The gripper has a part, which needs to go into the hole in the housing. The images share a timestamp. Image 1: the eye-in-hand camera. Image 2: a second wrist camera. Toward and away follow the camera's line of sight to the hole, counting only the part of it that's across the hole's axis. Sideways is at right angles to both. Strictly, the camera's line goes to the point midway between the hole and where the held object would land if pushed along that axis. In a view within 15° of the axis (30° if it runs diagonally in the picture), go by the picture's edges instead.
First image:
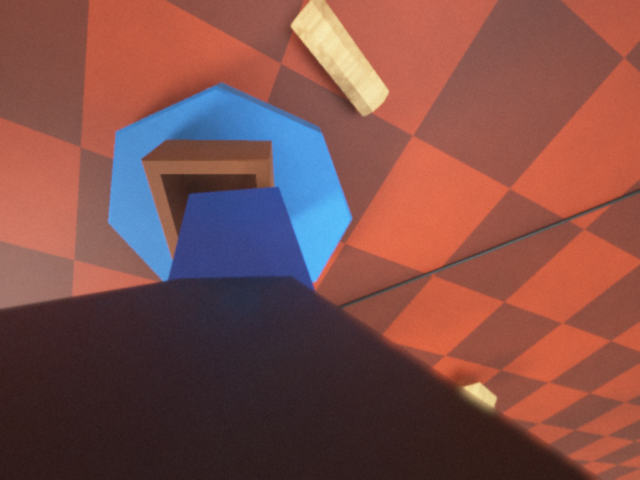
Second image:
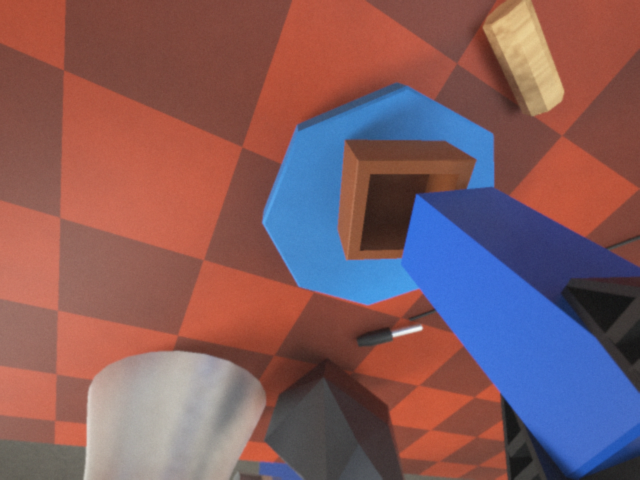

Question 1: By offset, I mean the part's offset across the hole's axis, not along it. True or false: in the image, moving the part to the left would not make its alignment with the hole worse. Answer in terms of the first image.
True
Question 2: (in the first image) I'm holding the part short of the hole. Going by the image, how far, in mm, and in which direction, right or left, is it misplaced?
7.8 mm, right
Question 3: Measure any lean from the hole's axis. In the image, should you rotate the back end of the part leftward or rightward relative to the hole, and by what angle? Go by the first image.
Leftward, 8°
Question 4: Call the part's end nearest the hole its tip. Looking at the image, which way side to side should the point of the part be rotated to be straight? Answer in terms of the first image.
Right
